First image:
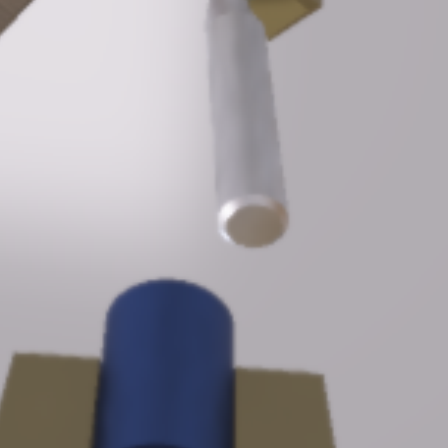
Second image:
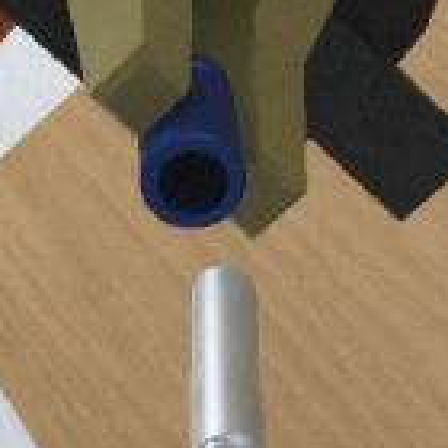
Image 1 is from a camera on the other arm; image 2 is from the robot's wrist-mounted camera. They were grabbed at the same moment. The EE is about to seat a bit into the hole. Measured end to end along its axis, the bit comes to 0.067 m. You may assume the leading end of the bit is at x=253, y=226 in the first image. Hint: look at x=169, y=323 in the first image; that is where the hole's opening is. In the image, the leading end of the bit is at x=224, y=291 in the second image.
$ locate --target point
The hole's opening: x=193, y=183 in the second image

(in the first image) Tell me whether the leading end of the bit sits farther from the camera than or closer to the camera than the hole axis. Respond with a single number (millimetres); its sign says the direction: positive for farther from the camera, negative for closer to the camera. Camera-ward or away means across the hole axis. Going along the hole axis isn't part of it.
-3
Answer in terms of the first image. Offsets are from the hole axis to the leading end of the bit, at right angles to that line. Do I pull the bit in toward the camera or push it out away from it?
Push it out away from the camera, 3 mm.
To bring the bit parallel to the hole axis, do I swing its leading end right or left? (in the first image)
Left
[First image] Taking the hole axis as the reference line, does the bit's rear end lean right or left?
Left
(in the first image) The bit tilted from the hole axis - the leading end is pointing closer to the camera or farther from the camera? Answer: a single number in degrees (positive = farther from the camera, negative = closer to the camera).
1
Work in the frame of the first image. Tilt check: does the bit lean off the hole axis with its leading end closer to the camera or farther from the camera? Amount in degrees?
1 degree farther
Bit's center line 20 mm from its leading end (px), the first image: x=240, y=91
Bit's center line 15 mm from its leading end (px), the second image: x=226, y=372
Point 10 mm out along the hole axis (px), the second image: x=197, y=229
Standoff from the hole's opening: 9 mm
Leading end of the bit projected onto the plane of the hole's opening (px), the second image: x=218, y=245
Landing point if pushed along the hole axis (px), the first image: x=254, y=301
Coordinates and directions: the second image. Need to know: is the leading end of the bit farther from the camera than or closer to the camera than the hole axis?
Farther
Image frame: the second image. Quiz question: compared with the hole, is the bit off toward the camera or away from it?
Away from it
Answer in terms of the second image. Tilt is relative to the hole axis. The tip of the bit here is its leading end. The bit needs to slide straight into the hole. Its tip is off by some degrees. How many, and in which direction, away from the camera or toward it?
2 degrees, away from the camera.
